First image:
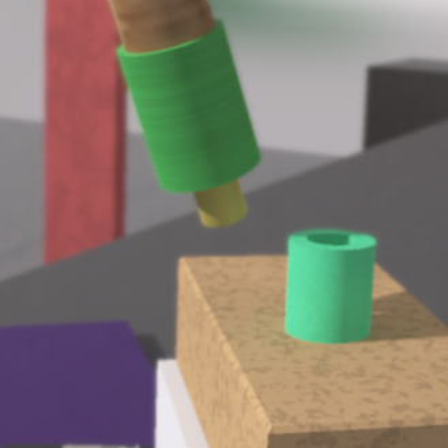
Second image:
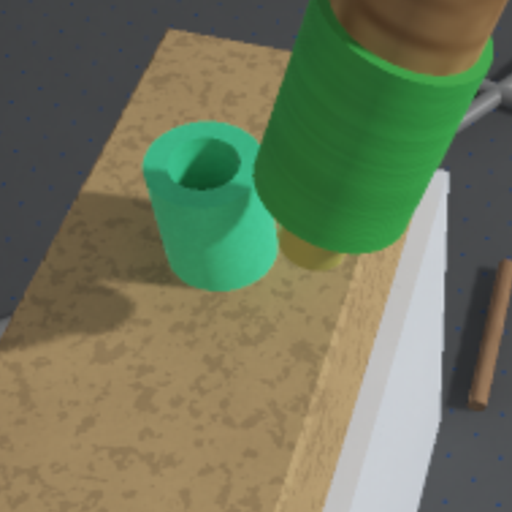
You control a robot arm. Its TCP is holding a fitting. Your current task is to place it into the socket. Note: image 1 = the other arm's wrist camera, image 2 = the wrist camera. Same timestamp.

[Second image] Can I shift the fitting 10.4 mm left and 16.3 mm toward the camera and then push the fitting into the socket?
No. That move goes the wrong way. Swing the fitting's tail end 20° left, pivoting on its tip. Move the fitting 10.4 mm left and 16.3 mm away from the camera. Then push it straight in.
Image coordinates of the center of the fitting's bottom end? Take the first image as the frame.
(225, 217)
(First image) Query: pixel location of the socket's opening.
(332, 239)
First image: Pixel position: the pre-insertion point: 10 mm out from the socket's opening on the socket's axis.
(335, 180)
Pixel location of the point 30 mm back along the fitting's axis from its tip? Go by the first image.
(174, 51)
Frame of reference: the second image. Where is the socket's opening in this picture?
(203, 163)
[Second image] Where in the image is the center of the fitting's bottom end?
(310, 245)
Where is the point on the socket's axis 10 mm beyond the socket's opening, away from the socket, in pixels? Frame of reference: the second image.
(189, 100)
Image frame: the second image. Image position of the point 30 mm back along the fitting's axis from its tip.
(397, 39)
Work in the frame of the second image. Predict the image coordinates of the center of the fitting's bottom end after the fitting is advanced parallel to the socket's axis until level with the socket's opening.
(311, 253)
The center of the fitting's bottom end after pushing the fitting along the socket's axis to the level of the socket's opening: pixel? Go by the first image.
(224, 225)
